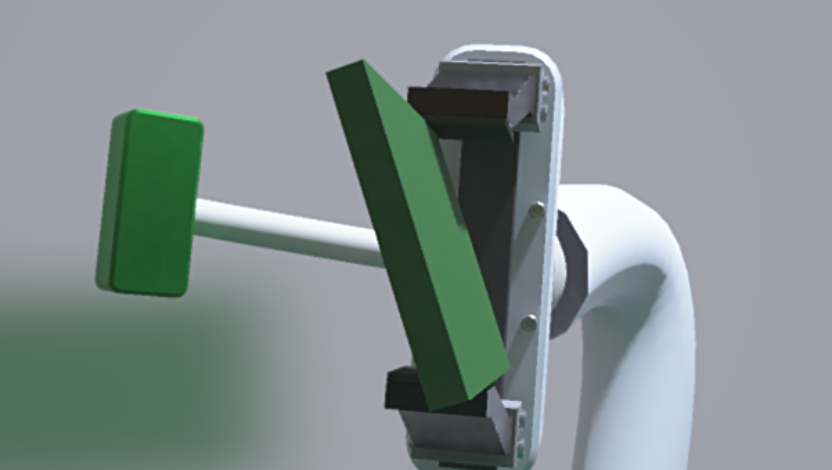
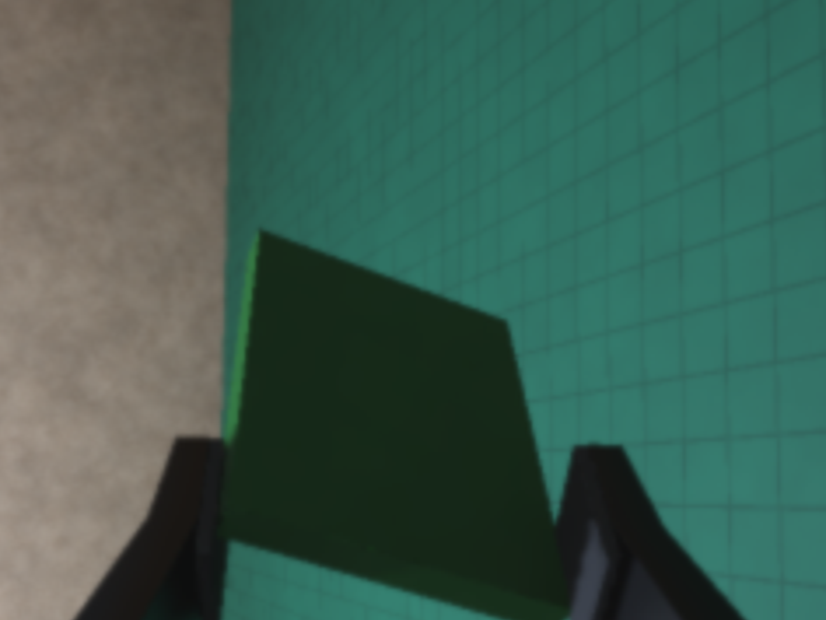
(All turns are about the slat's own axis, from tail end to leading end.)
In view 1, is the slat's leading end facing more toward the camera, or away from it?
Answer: Toward

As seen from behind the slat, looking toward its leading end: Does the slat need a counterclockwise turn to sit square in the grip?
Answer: Yes

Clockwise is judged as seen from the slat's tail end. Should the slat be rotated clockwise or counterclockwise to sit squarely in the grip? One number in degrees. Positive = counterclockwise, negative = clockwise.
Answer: 22
